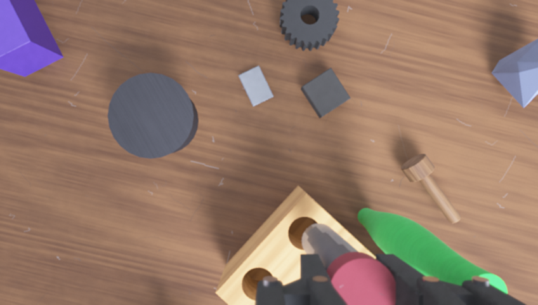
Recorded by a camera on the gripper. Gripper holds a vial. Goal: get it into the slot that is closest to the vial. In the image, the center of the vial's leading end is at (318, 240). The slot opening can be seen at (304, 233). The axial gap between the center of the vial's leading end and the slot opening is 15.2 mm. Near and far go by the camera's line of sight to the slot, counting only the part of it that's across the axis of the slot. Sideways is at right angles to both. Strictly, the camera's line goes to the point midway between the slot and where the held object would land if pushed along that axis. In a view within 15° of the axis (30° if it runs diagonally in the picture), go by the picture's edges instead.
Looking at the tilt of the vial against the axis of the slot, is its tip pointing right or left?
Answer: left
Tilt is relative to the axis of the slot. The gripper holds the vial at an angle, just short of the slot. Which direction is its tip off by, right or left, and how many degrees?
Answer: Left, 3 degrees
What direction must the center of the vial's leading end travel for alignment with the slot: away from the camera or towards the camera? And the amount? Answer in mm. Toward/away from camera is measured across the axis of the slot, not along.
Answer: 3 mm towards
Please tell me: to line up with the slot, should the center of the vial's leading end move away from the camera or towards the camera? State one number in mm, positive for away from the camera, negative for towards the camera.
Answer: -3
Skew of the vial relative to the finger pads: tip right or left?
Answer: left
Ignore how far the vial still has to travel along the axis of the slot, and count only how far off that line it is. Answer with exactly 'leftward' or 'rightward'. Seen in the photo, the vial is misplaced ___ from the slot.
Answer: rightward
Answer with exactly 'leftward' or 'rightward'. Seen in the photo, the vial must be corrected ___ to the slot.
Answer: leftward
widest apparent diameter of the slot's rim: 34 px
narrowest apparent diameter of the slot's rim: 33 px
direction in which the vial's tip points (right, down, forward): [-0.06, 0.02, 1.00]
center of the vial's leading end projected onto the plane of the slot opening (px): (315, 234)
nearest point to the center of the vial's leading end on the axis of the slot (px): (307, 239)
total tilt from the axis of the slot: 3°
